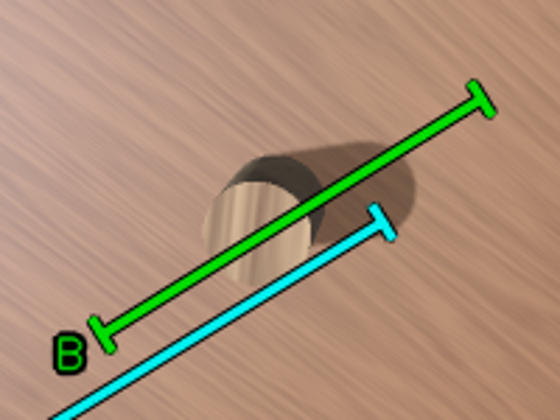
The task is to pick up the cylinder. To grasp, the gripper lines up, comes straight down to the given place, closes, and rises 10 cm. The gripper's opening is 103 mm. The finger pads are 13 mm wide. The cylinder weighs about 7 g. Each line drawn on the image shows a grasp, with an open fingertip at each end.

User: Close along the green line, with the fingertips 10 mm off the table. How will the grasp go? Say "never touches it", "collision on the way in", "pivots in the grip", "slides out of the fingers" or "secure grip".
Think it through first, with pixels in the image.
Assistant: Open fingertips: (102, 334) and (481, 99)
Way in: clear.
The fingers overlap it by 19 mm from their tips.
Width at the pads: 22 mm
Once gripped, the pads press on it head-on.
Weight: about 7 g
Center of mass: (267, 217), 3 mm horizontally from the middle of where it's gripped
The pads can hold that.
Answer: secure grip
